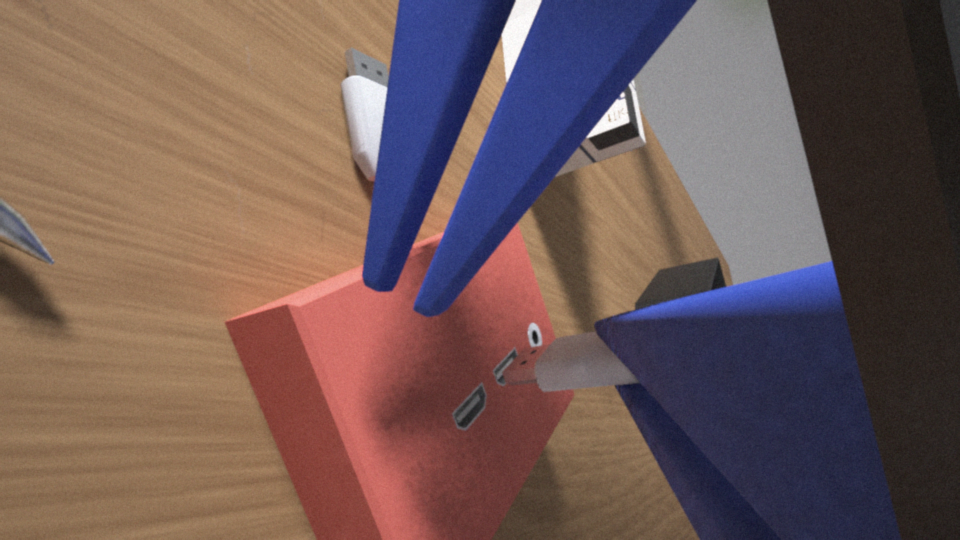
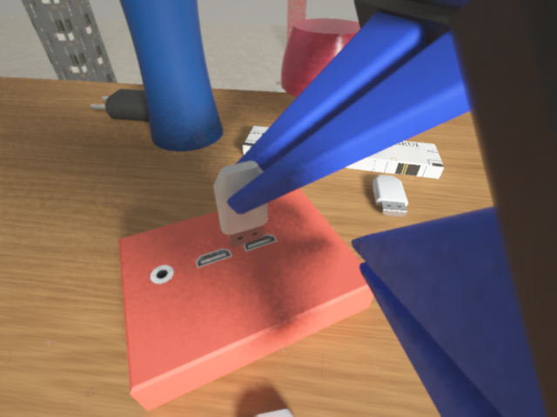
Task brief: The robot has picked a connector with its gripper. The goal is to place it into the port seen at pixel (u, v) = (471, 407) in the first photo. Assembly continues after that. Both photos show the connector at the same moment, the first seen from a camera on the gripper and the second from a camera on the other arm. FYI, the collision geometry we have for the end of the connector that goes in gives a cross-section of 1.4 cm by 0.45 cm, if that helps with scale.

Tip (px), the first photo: [516, 367]
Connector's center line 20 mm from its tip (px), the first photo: [594, 357]
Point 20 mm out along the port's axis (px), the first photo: [546, 401]
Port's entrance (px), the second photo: [259, 241]
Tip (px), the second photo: [246, 239]
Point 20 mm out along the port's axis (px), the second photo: [257, 210]
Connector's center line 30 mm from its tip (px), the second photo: [240, 182]
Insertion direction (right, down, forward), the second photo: [-0.01, 0.74, 0.67]
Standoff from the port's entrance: 11 mm
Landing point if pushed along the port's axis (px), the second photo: [247, 255]
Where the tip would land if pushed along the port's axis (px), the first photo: [478, 372]
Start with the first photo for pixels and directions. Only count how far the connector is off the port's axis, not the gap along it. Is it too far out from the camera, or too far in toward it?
Too far out from the camera, 5 mm.
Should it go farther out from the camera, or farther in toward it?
Farther in toward the camera, 5 mm.
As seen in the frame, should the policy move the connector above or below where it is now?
Below
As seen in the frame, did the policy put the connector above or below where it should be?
Above
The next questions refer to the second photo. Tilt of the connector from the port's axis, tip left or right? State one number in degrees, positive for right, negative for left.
0
